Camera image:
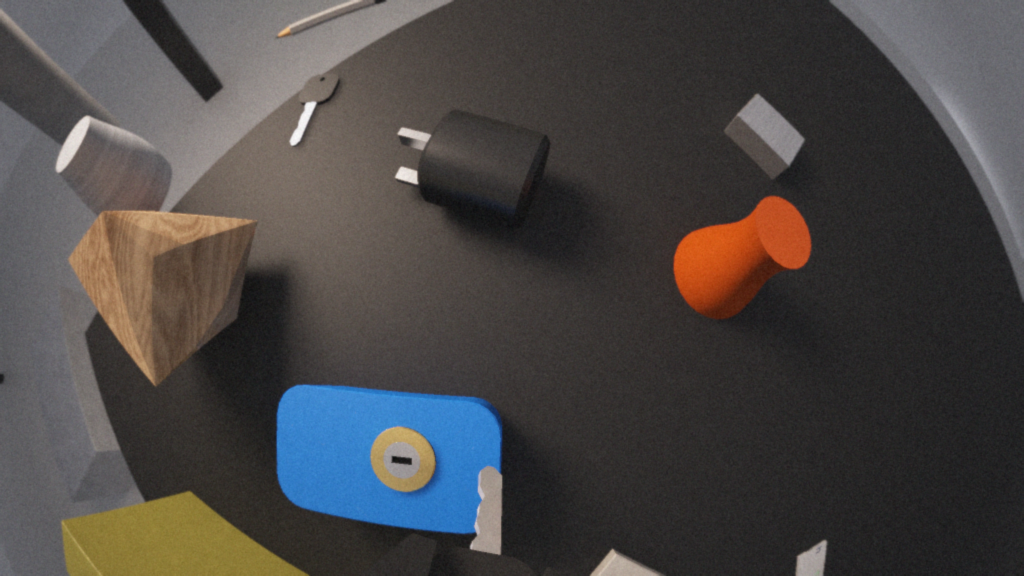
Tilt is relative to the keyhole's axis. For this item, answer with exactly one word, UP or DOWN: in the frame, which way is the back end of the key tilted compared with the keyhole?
DOWN
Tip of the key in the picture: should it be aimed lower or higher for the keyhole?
lower
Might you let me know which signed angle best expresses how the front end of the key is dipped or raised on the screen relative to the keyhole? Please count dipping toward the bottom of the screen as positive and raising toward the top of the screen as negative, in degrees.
-30°
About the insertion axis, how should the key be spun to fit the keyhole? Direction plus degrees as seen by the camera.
CCW 15°
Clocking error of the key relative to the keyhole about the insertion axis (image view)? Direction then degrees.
CW 15 deg
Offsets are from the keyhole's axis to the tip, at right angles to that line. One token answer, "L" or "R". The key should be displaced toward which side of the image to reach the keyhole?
L
